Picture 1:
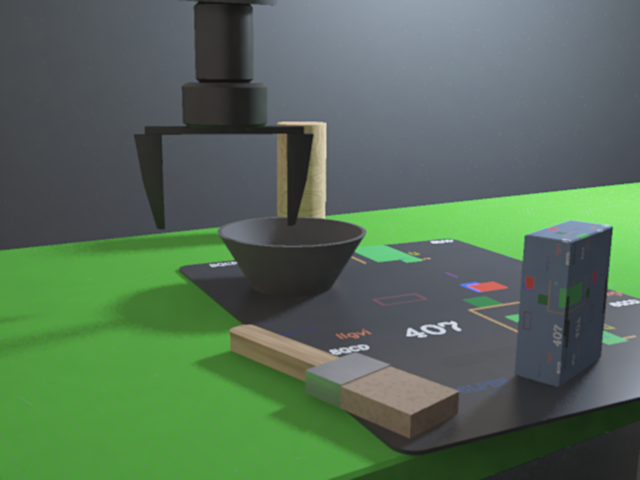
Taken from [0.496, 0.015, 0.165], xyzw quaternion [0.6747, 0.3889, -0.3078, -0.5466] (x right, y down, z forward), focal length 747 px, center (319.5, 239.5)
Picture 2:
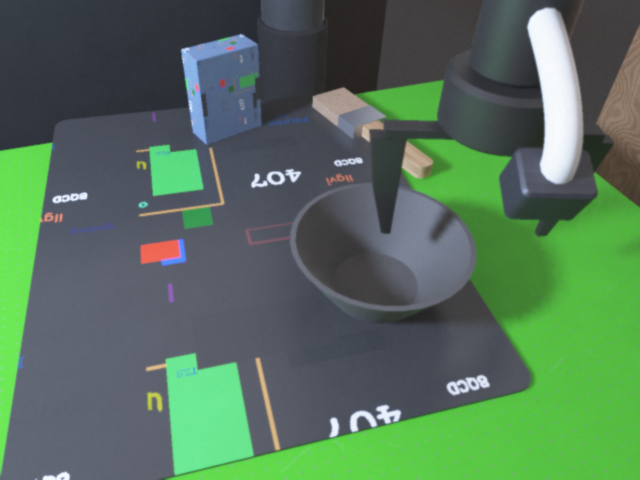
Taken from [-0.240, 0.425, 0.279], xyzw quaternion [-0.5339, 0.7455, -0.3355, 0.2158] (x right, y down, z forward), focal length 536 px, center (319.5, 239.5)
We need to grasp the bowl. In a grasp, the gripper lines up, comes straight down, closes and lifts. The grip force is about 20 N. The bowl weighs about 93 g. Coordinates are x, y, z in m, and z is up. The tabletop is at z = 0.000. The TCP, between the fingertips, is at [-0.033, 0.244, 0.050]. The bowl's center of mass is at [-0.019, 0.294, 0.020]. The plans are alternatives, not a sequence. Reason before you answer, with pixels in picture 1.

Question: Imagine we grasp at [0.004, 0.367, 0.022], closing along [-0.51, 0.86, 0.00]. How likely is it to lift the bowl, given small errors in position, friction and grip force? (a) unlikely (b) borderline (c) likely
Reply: Open fingertips: [358, 266] and [405, 243]
Their height above the table: 0.022 m
Way in: a finger hits the bowl at [358, 239].
Answer: a

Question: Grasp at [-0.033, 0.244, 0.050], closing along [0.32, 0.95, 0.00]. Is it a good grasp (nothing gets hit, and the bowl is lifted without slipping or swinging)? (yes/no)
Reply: Open fingertips: [165, 229] and [287, 225]
Their height above the table: 0.050 m
Way in: clear.
Between the pads: nothing. They close 0.005 m short of it.
Answer: no

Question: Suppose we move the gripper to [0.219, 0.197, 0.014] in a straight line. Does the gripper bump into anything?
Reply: Path of the gripper's tip: [227, 227] to [351, 402]
Height above the table: 0.050 m to 0.014 m
After 0.051 m, a finger hits the bowl at [316, 246].
Answer: Yes

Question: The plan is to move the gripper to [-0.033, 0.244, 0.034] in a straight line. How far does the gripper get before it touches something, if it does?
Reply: Path of the gripper's tip: [227, 227] to [227, 247]
Height above the table: 0.050 m to 0.034 m
Nothing is in the way.
Answer: All the way
